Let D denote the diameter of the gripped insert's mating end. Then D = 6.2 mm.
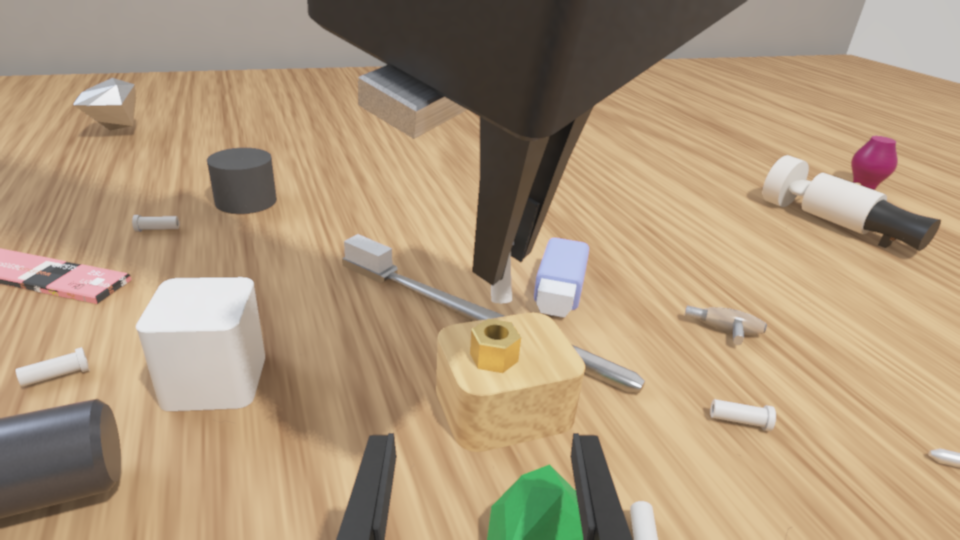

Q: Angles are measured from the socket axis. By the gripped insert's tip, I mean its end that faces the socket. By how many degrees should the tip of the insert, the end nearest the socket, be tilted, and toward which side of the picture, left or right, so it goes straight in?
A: 7° to the left
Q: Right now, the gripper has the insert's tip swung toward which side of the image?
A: Right
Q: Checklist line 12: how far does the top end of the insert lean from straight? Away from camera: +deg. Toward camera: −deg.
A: 16°
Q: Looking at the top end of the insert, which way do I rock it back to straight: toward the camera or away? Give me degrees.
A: Toward the camera, 16°
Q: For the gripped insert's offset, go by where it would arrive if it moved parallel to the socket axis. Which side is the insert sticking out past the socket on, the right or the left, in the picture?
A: right
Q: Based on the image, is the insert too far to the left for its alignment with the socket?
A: No
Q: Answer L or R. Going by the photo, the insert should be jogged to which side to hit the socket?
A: L
